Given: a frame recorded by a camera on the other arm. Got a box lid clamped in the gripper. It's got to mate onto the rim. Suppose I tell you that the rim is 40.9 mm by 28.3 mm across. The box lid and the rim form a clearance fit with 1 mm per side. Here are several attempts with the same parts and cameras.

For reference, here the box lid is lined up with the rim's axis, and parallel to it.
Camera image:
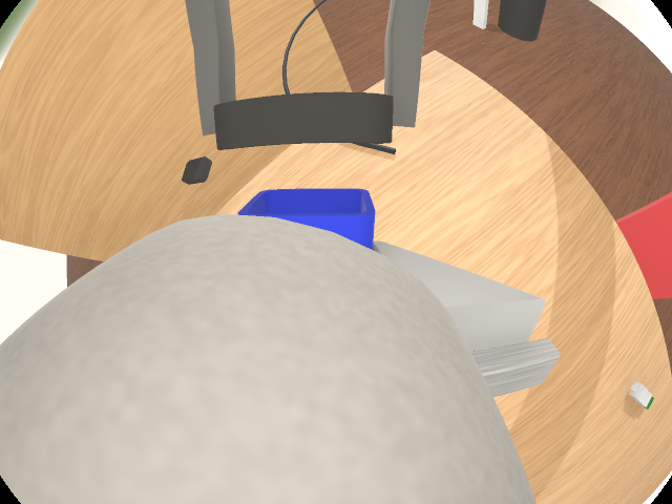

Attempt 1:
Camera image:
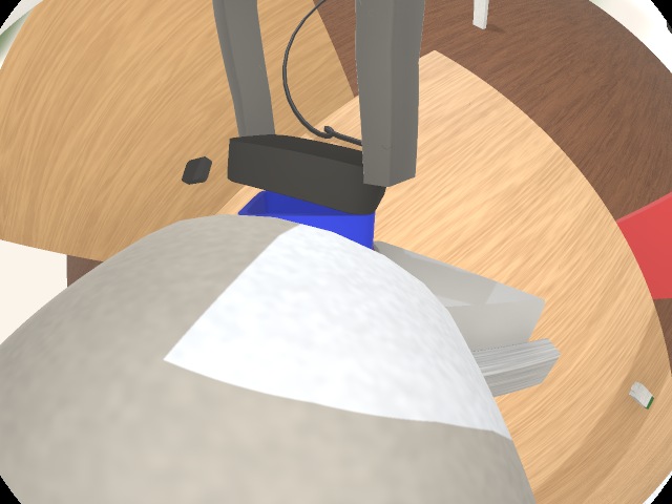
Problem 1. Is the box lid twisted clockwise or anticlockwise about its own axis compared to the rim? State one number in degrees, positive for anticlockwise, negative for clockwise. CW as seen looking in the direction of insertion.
-16
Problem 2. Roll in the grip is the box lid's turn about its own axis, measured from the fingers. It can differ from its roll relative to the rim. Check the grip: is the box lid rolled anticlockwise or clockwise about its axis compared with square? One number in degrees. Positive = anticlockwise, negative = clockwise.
28
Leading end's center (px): [309, 182]
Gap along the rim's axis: 5.1 mm

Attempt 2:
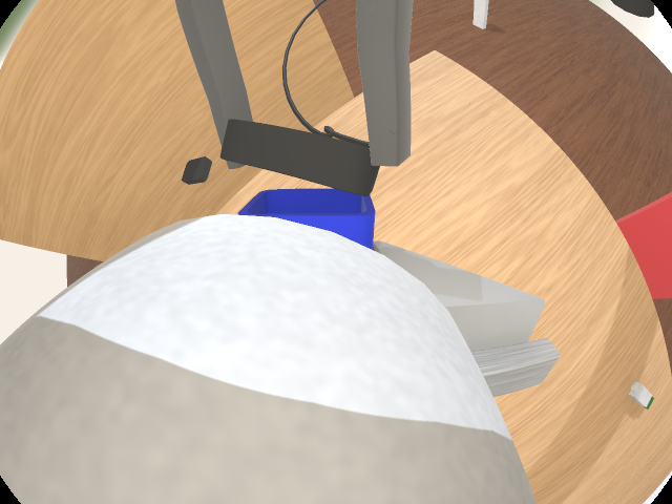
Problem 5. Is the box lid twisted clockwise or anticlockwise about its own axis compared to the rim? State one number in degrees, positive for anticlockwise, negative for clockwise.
-11
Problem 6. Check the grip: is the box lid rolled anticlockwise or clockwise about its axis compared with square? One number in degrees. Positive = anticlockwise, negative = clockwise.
21
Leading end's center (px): [300, 172]
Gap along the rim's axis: 8.3 mm

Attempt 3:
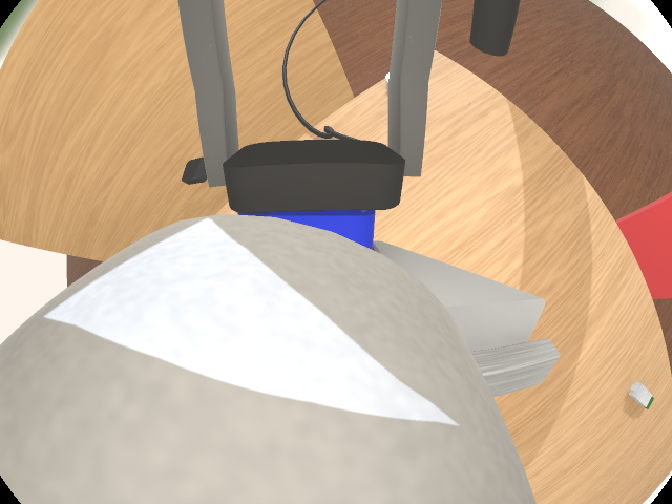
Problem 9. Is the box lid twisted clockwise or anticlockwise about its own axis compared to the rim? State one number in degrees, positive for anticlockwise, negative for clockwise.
6
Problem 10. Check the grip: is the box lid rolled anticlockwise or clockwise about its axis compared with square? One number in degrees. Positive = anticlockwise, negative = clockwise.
0
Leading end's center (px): [314, 187]
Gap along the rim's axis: 4.8 mm

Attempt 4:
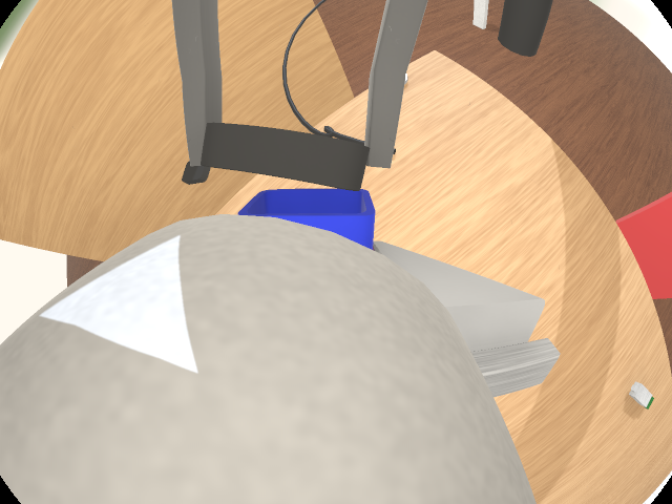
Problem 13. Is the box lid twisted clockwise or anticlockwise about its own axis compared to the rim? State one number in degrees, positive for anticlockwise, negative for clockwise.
1
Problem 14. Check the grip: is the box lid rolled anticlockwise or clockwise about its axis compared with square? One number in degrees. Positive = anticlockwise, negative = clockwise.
0
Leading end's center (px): [284, 173]
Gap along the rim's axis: 9.0 mm
